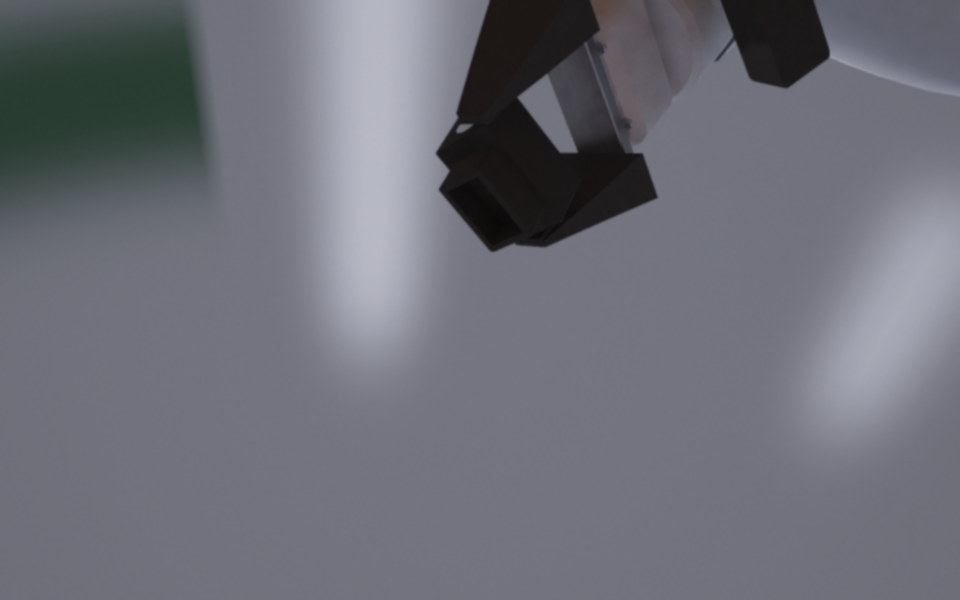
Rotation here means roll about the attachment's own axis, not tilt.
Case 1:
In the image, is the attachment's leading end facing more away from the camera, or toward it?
Toward
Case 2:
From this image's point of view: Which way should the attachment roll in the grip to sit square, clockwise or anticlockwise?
Clockwise
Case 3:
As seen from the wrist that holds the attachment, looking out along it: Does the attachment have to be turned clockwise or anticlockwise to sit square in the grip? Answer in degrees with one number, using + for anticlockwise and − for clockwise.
17
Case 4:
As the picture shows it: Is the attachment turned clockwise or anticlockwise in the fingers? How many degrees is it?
Anticlockwise, 17°
